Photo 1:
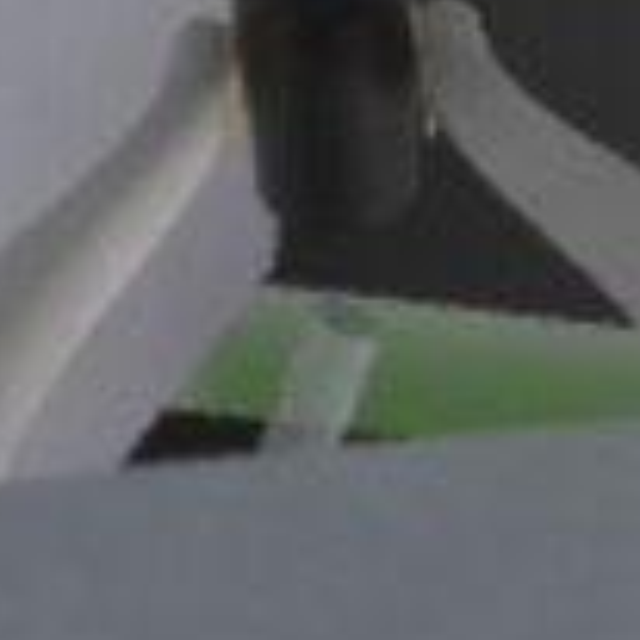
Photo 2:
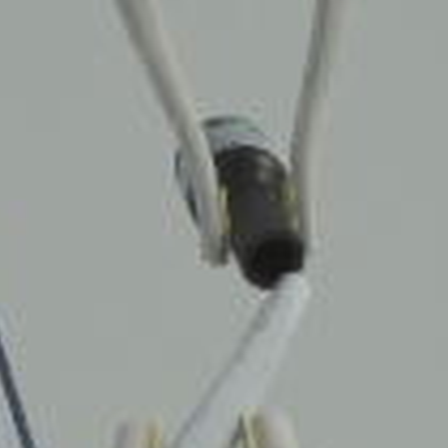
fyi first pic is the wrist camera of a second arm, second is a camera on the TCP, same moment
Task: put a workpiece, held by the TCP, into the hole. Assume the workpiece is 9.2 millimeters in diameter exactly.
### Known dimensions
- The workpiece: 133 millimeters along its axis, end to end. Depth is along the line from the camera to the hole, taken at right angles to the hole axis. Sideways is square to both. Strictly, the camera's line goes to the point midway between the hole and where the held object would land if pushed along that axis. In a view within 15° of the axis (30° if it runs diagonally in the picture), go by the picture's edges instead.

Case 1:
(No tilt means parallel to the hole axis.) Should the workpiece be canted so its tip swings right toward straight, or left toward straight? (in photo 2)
Left
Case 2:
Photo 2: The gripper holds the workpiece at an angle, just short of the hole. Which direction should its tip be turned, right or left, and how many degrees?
Left, 12 degrees
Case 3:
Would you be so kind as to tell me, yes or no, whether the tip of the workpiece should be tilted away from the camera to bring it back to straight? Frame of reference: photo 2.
No
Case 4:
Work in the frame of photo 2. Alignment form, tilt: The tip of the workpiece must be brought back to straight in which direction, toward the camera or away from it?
The tip must be brought back 26° toward the camera.
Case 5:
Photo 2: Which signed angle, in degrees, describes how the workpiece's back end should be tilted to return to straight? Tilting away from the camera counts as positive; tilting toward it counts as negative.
+26°
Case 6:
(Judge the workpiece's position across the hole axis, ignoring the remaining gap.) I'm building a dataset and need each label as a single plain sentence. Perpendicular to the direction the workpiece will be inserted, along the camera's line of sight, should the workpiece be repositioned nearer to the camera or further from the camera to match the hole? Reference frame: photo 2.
It should be repositioned further from the camera.
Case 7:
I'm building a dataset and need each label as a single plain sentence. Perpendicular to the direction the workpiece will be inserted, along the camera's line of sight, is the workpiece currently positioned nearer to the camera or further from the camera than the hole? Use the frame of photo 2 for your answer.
It is positioned nearer to the camera.
